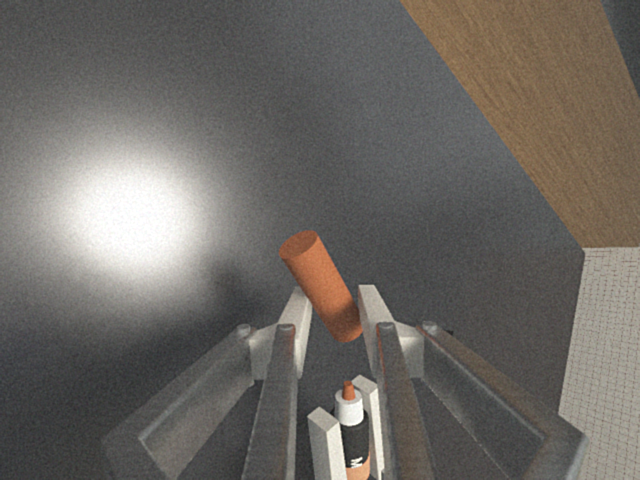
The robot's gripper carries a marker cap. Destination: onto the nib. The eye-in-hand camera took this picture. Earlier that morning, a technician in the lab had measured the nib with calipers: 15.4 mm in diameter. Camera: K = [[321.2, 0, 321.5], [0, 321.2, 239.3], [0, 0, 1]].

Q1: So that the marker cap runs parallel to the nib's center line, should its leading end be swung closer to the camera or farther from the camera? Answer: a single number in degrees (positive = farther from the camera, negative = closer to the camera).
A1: -25

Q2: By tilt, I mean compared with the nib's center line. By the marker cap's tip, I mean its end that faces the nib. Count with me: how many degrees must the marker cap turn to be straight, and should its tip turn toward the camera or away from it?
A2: 25 degrees, toward the camera.

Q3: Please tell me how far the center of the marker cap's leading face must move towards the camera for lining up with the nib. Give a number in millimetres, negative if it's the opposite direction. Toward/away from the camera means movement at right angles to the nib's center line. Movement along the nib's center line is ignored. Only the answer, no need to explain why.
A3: 3

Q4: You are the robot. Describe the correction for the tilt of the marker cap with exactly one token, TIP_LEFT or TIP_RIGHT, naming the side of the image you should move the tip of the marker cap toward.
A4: TIP_LEFT

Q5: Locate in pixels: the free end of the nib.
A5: (348, 383)

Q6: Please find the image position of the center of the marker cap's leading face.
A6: (348, 327)

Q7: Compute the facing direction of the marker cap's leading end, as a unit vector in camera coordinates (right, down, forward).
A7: [0.42, 0.76, 0.49]

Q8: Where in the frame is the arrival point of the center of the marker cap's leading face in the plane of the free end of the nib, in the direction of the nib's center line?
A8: (349, 380)
